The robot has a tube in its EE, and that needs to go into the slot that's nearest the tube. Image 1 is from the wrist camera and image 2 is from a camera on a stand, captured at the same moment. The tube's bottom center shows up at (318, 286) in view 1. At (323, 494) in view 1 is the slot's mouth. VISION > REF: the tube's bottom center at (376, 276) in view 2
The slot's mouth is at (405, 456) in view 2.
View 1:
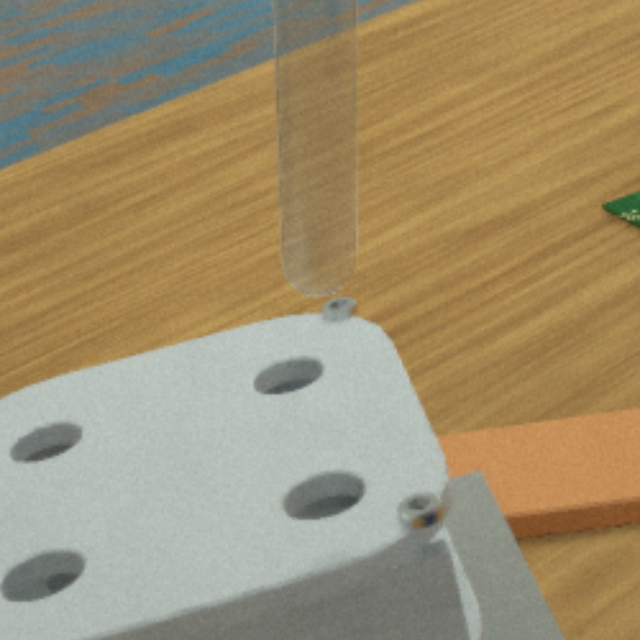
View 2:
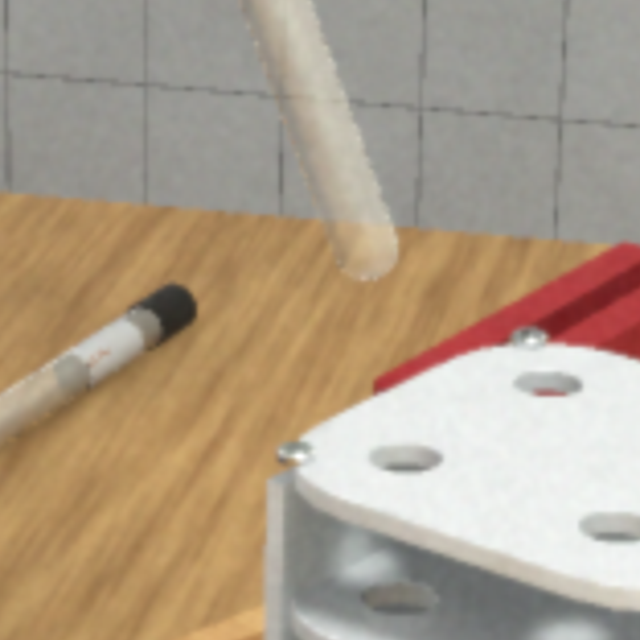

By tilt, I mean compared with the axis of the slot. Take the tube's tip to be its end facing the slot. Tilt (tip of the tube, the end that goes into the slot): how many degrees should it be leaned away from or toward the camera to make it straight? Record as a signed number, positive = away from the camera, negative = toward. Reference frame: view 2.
5°
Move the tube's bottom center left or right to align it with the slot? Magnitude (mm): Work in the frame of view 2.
4.7 mm right
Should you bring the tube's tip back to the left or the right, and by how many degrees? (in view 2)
The left, 21°
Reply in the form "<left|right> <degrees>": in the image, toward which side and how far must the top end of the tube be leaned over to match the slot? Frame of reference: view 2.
right 21
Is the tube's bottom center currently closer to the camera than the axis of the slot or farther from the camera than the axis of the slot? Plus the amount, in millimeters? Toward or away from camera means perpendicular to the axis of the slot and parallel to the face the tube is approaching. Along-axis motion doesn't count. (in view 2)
3.1 mm closer
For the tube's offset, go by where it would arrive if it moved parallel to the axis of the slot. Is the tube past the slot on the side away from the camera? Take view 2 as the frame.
No
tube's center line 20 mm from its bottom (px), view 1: (317, 149)
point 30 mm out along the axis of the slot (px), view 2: (412, 250)
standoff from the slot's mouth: 27.3 mm
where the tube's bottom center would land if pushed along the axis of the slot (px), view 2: (370, 465)
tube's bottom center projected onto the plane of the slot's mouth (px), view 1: (367, 490)
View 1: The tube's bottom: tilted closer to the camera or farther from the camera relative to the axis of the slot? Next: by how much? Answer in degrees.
20° farther
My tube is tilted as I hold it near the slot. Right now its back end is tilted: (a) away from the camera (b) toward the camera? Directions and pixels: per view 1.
b
